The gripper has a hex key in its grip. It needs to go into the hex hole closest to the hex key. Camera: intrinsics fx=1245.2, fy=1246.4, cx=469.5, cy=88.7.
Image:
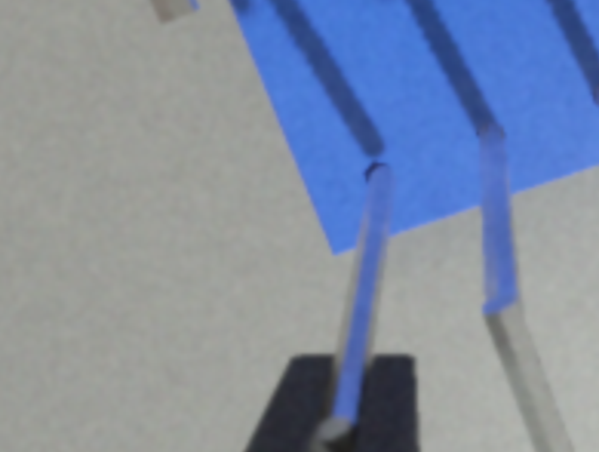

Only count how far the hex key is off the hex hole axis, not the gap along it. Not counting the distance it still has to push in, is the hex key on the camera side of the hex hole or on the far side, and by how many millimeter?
On the camera side, 1.4 mm.
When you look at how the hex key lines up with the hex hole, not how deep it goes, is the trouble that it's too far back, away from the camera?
No
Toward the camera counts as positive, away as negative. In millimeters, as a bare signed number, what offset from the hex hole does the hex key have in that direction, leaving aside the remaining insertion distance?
1.4
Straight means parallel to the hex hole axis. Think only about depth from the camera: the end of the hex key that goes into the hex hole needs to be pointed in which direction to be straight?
Away from the camera
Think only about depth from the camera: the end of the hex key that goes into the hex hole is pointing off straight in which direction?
Toward the camera
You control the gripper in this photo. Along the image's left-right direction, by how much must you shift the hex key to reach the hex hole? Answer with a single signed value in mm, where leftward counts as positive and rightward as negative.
+0.8 mm
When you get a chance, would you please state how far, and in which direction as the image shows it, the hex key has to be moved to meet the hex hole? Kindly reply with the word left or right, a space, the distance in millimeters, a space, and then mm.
left 0.8 mm
